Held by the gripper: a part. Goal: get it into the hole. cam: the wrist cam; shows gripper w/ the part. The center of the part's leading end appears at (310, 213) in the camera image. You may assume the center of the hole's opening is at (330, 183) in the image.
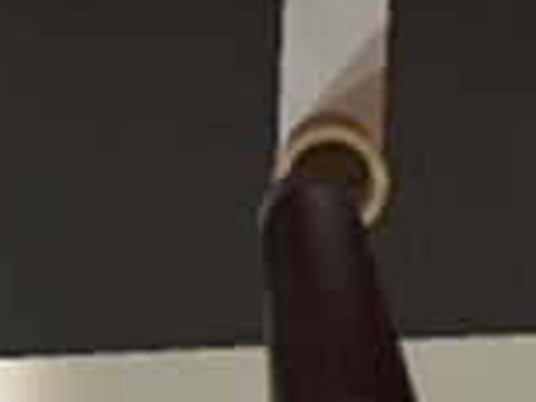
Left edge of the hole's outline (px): (286, 183)
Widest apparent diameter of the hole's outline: 88 px
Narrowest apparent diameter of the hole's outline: 86 px
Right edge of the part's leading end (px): (354, 212)
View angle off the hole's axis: 7°
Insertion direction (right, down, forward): [-0.06, -0.29, 0.95]
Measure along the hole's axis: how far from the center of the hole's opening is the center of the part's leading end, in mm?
Can't tell exactly when looking along the axis: roughly 13 to 41 mm. A side view would help.
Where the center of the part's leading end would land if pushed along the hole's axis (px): (312, 187)
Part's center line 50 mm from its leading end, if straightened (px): (306, 265)
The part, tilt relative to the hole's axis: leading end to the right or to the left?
Left
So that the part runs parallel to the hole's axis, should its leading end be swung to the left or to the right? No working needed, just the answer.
Right
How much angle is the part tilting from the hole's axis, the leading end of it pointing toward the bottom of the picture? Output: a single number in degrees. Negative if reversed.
-8
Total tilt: 9°
